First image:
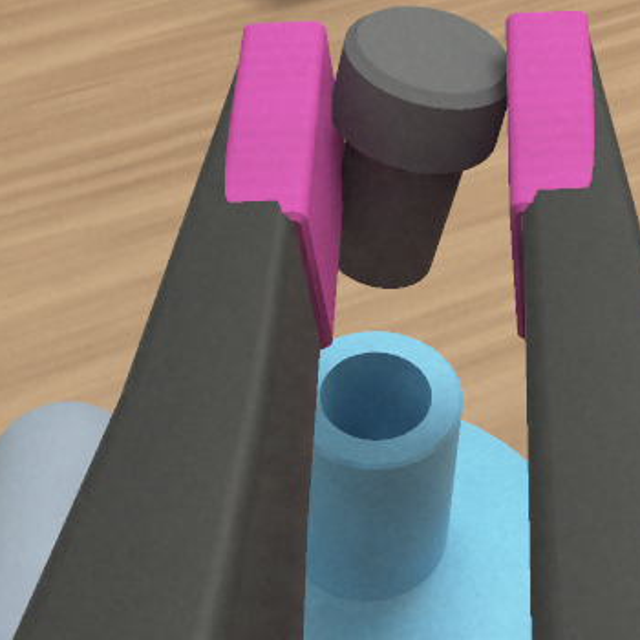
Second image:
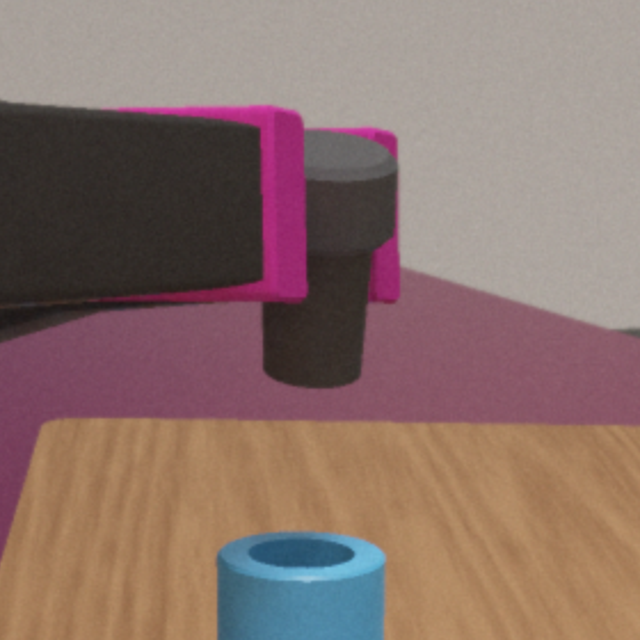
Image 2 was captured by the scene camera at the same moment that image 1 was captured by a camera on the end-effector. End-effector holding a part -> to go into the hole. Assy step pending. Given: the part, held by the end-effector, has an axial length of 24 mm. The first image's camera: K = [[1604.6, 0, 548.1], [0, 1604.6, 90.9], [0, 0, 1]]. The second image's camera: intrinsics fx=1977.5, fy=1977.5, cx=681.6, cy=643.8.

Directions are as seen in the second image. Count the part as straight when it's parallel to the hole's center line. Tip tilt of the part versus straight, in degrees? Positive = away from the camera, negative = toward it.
+11°

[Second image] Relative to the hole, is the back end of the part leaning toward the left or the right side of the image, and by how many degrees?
Toward the right side, 2 degrees

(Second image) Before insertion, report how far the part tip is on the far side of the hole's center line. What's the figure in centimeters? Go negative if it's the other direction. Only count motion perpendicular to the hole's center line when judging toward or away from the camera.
0.01

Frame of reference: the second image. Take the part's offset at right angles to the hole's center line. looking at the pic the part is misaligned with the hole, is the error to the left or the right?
to the right

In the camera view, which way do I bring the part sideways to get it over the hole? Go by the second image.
To the left
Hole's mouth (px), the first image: (375, 395)
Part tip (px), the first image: (379, 252)
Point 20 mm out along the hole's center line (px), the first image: (384, 264)
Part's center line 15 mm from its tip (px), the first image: (411, 131)
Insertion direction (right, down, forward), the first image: [-0.11, 0.76, 0.64]
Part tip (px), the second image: (312, 369)
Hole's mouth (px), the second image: (301, 553)
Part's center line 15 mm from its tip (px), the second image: (317, 236)
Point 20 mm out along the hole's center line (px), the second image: (302, 376)
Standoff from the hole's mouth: 2.07 cm
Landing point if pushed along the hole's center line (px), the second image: (310, 552)
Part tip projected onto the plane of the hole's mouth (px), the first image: (371, 388)

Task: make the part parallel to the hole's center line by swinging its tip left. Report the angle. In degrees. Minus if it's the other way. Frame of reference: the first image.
-9

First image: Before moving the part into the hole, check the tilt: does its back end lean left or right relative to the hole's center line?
Right
